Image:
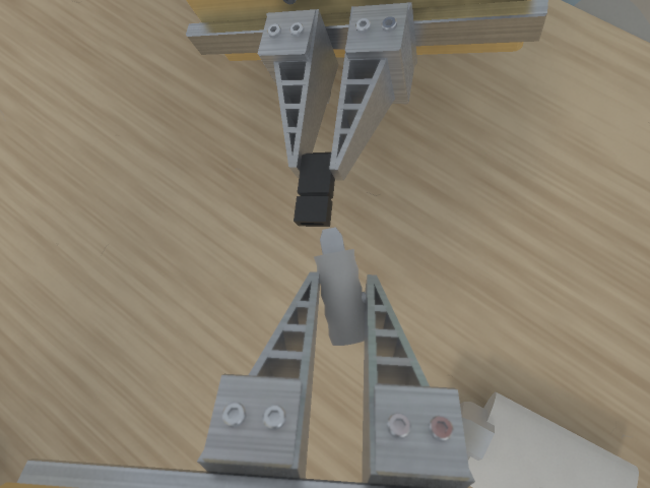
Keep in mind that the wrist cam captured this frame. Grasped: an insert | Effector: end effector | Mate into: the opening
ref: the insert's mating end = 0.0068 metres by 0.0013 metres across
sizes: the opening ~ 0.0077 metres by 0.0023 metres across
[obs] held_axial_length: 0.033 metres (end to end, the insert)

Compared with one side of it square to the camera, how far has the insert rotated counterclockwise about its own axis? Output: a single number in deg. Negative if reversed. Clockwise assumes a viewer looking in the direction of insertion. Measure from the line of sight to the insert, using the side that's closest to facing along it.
-1

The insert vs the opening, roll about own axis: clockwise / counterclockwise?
clockwise

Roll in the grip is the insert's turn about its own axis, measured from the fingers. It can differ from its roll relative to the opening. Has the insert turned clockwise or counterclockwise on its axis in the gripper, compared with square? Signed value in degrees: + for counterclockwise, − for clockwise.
-2

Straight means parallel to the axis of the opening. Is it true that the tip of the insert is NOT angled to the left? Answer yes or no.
no

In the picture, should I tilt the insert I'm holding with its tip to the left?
No

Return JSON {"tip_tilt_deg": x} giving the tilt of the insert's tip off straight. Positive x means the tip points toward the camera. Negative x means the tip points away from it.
{"tip_tilt_deg": 12}

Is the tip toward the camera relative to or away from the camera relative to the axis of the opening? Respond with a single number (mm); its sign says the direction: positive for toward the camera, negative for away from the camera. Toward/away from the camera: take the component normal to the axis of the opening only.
7.3

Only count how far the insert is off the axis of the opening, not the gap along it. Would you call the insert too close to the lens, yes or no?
Yes
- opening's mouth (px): [311, 224]
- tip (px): [329, 228]
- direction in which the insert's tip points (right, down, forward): [-0.19, -0.98, 0.04]
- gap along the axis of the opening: 3.0 mm
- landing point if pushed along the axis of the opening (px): [330, 218]
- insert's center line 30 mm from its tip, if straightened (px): [318, 332]
